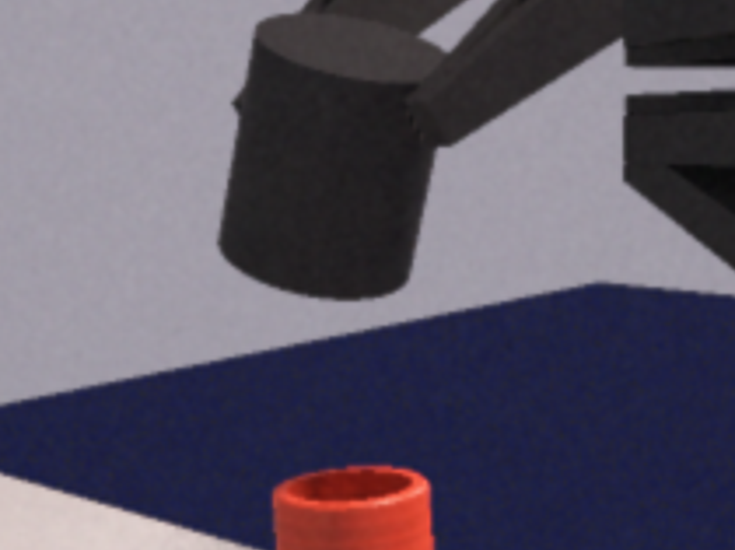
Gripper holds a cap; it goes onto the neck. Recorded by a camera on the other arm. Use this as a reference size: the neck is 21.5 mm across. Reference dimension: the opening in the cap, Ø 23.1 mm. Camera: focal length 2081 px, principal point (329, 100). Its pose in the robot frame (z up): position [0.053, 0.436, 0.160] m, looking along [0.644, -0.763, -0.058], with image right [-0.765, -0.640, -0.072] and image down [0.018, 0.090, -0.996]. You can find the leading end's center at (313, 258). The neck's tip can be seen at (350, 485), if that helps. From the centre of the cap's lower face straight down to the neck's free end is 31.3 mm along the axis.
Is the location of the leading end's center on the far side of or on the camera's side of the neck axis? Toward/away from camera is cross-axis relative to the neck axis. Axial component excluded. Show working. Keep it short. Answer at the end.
Leading end at (313, 258), neck at (350, 485)
Gap along the axis ≈ 31.3 mm
Pushed straight on, it lands at (329, 478)
Its miss has a component of 8.9 px away from the camera
Scale that way ≈ 1.72 px/mm
Offset = 8.9 / 1.72 = 5.2 mm
=> Far side
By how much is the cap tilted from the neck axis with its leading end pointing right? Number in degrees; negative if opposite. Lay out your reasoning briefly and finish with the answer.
Leading end at (313, 258)
30 mm back along its center line: (352, 57)
If it were straight, that would be at (298, 44)
The difference has a component of 52.5 px right
At about 7.27 px/mm, that's 52.5 / 7.27 = 7.2 mm
Its rear end leans asin(7.2 / 30) = 14° that way, so its leading end points left
=> -14
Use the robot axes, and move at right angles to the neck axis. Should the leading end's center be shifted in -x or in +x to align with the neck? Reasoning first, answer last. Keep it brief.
Move right ≈ 2.7 mm, along [-0.76, -0.65, 0.00]
Move away from the camera ≈ -5.2 mm, along [0.65, -0.76, 0.00]
x: 2.7 × -0.76 + -5.2 × 0.65 = -5.4 mm
=> -x
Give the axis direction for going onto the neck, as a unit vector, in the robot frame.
[0.00, 0.00, -1.00]
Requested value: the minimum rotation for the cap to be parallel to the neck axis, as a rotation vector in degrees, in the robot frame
[3, 21, 0]
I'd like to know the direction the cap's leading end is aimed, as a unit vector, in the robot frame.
[0.36, -0.05, -0.93]
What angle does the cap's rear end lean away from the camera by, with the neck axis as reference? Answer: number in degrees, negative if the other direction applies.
-16
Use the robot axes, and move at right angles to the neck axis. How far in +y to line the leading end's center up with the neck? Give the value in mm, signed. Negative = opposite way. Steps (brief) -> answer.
Move right ≈ 2.7 mm, along [-0.76, -0.65, 0.00]
Move away from the camera ≈ -5.2 mm, along [0.65, -0.76, 0.00]
y: 2.7 × -0.65 + -5.2 × -0.76 = 2.2 mm
=> 2.2
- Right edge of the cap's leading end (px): (409, 272)
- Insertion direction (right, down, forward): [0.07, 1.00, 0.06]
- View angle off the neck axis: 76°
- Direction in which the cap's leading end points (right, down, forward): [-0.18, 0.93, 0.32]
